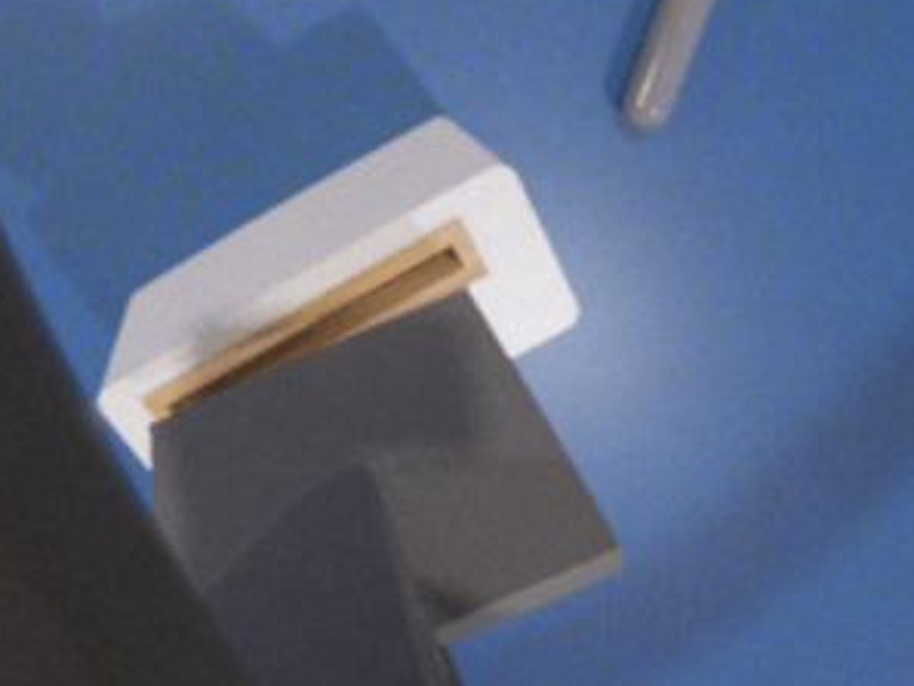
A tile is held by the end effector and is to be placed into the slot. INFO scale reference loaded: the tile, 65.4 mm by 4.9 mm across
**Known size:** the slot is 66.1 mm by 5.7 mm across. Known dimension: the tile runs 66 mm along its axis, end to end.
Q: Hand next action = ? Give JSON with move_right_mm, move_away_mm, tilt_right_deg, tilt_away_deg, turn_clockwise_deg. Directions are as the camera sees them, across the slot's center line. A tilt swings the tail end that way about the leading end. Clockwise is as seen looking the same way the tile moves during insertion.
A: {"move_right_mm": 1.3, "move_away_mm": -0.4, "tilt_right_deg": -5, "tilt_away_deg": -11, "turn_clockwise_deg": -7}
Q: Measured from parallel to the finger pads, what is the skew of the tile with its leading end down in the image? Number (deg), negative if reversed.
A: -21
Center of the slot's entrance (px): [311, 337]
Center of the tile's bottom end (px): [308, 363]
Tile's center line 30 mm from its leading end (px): [341, 473]
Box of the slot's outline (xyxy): [165, 244, 465, 426]
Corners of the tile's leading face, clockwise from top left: [147, 423], [466, 285], [473, 304], [159, 439]
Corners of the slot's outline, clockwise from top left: [165, 406], [452, 244], [465, 267], [181, 426]
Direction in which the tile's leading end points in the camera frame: [-0.23, -0.63, 0.74]
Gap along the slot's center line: 10 mm
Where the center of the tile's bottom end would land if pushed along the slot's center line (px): [305, 340]
